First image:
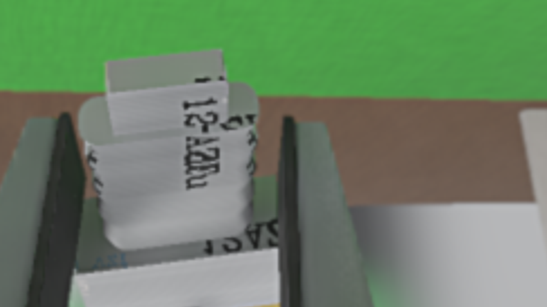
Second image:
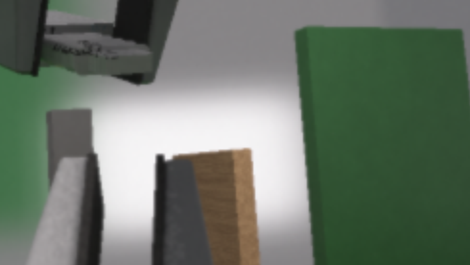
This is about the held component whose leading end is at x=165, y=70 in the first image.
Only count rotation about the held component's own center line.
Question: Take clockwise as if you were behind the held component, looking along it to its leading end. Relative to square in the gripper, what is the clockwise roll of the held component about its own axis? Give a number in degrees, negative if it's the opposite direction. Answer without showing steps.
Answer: +9
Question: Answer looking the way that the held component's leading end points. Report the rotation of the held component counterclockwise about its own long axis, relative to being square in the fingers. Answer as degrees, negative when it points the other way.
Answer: -9
